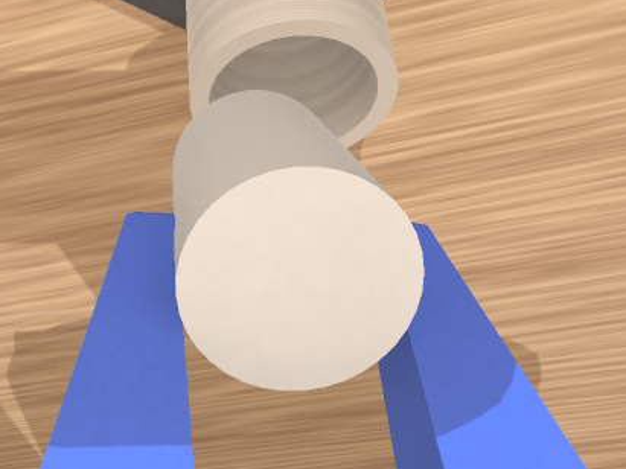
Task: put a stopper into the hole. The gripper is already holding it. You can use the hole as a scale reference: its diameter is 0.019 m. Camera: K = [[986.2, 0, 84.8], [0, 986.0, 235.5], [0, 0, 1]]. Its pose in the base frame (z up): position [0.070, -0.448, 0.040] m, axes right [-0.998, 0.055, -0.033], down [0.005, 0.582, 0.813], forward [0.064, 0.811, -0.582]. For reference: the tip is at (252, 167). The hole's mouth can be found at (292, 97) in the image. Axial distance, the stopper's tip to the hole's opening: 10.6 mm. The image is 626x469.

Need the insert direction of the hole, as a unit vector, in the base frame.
[0.00, 0.00, -1.00]
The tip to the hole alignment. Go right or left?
right
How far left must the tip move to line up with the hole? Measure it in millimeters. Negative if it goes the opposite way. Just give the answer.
-5
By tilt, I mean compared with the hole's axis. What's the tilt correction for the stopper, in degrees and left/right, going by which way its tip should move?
6.4° right
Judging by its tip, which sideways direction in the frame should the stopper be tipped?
Right
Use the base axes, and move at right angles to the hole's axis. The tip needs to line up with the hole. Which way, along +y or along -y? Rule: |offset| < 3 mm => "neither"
neither
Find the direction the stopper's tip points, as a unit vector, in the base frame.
[0.02, 0.54, -0.84]
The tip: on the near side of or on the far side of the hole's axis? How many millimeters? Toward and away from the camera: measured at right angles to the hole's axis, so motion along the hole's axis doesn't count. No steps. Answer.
1 mm to the near side
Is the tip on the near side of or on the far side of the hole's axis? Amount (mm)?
1 mm to the near side
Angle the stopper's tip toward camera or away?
toward
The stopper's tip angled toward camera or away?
away
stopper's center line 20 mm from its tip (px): (279, 236)
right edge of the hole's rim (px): (377, 86)
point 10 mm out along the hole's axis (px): (300, 165)
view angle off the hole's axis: 47.1°
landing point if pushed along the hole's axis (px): (246, 95)
